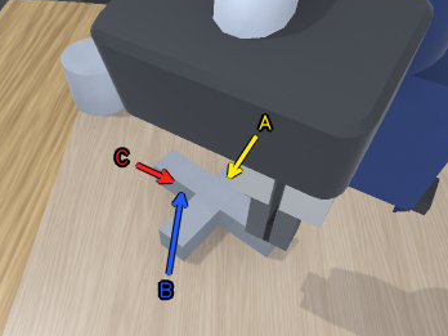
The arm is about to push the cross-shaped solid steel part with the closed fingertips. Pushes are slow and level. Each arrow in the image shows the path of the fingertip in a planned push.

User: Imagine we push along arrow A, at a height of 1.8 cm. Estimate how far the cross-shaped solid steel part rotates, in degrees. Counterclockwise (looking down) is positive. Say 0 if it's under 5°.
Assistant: 0

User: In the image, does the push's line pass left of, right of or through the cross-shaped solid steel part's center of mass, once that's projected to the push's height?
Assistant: Through it

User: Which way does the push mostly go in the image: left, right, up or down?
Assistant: down

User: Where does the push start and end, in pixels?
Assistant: From (255, 137) to (229, 176)
